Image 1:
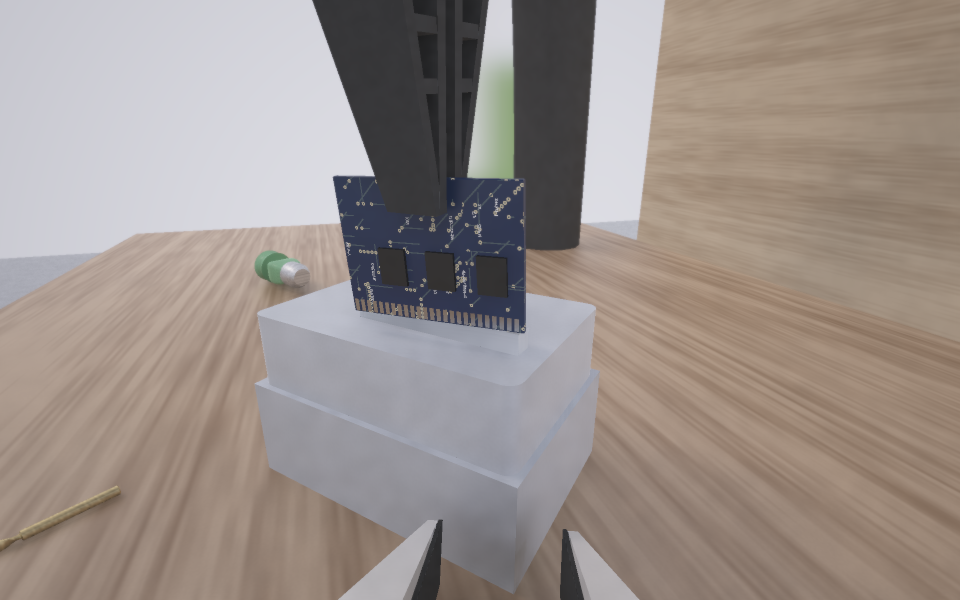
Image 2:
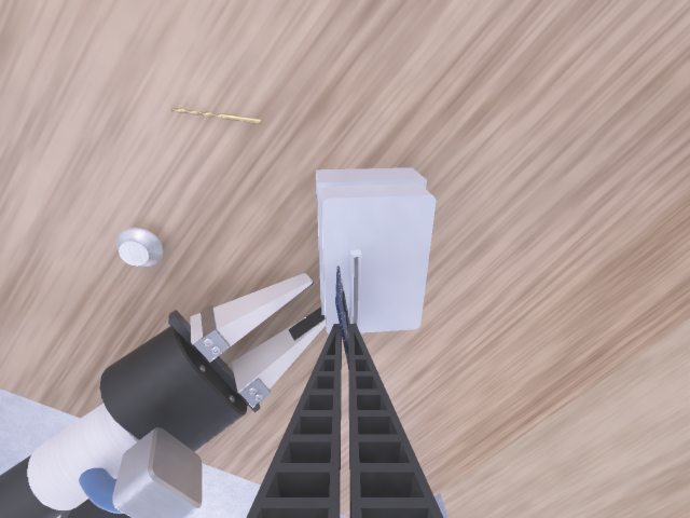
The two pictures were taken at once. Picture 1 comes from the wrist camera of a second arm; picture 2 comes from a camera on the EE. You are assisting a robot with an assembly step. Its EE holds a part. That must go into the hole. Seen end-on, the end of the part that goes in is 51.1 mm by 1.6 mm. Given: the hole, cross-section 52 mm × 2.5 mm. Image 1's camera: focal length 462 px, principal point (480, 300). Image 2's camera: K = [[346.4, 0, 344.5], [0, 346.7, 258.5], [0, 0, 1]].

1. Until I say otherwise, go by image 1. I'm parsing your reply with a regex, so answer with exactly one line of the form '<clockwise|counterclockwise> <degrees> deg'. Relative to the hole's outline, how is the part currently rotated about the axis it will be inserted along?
counterclockwise 8.8 deg
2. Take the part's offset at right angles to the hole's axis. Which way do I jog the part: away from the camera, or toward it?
away
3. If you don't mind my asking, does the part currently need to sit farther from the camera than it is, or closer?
farther
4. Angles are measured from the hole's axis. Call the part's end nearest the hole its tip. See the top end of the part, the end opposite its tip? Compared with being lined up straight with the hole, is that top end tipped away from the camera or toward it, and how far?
Toward the camera, 4.6 degrees.
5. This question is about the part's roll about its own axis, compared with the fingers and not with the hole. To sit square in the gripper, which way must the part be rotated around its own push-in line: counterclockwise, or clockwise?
It must be rotated clockwise, by 8.8 degrees.
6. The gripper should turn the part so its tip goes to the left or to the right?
So the tip goes to the left.
